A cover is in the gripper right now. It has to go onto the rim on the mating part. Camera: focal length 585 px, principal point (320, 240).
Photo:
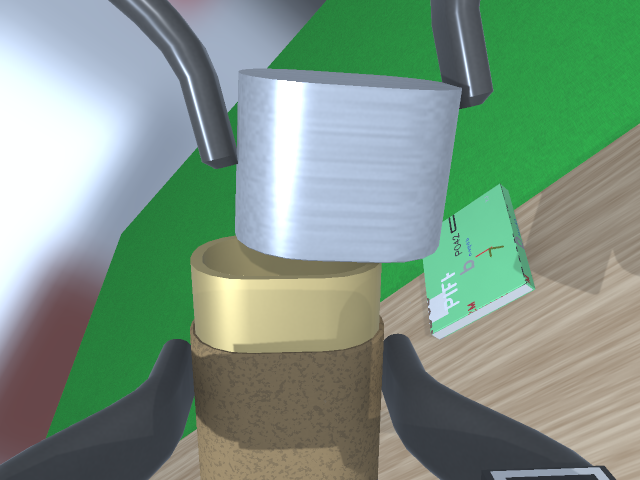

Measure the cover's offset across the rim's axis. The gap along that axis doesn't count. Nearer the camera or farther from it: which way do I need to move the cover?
Nearer the camera.
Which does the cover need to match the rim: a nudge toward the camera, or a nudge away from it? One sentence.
It needs a nudge toward the camera.
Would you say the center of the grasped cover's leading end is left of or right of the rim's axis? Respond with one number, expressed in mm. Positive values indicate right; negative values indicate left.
+11
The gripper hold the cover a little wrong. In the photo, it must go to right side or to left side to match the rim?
Left side
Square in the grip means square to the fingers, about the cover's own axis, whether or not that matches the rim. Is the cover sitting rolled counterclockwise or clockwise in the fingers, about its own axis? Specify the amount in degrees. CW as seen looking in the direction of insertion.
1° clockwise
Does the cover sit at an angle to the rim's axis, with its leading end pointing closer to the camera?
No
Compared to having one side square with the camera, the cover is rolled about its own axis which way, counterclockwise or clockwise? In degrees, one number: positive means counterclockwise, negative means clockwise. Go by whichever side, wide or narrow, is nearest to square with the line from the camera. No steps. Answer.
+9
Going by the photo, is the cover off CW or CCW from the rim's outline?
It's off 2° CCW.
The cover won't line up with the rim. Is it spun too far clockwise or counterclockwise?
It's spun 2° too far counterclockwise.
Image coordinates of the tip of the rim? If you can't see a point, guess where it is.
(286, 253)
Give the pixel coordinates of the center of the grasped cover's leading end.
(336, 234)
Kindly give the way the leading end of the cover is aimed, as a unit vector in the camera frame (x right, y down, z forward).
[-0.07, 0.94, 0.34]
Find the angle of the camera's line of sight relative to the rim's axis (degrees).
71
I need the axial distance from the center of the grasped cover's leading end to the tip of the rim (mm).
2
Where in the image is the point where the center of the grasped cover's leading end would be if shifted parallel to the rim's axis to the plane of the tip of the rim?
(336, 243)
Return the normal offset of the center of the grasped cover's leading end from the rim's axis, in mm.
13
